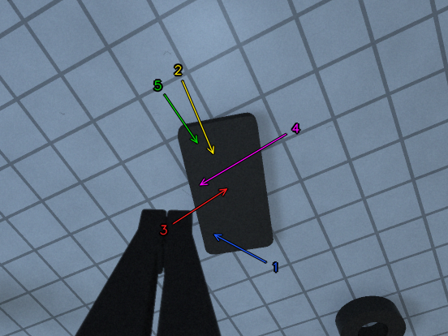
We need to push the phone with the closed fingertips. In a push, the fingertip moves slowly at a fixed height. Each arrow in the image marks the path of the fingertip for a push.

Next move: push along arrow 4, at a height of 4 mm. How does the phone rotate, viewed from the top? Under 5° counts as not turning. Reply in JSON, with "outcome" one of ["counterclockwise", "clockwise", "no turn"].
{"outcome": "counterclockwise"}

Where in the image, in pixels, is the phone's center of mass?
(228, 190)

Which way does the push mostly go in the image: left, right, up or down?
left
